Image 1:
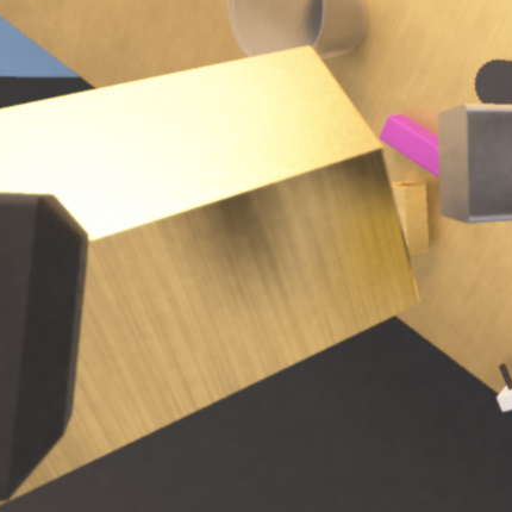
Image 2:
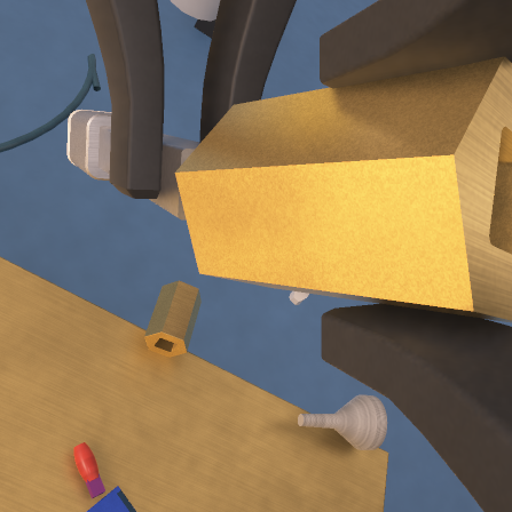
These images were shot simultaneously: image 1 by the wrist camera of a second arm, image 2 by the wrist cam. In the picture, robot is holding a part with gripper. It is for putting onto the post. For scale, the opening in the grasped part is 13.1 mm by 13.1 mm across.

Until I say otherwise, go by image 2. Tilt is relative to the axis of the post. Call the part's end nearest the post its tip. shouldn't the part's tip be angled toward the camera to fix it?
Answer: no
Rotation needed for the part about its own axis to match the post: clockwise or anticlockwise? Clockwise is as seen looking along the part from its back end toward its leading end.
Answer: Anticlockwise
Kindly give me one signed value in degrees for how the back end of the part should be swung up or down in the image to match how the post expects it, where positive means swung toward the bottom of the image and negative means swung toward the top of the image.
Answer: +14°
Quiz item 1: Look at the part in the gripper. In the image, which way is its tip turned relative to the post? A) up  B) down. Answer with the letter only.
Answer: B
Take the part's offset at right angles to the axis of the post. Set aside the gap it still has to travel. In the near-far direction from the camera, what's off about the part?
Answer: It's too far from the camera.
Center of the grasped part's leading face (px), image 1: (351, 190)
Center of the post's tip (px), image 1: (452, 164)
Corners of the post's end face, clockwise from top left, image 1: (437, 113), (466, 102), (469, 224), (439, 215)
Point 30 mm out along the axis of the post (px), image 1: (144, 169)
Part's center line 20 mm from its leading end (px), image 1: (141, 263)
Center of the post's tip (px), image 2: (214, 185)
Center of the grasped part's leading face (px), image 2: (252, 199)
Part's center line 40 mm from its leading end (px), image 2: (475, 198)
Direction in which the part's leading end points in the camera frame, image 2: [-0.74, -0.02, 0.67]
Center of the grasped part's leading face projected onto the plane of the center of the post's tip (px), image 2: (227, 190)
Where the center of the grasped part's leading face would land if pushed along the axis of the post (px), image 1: (450, 187)
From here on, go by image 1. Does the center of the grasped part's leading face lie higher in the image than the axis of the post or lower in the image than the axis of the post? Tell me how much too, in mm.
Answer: Lower, 2.7 mm
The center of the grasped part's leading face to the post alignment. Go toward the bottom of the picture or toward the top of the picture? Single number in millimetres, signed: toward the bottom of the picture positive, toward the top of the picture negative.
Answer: -2.7
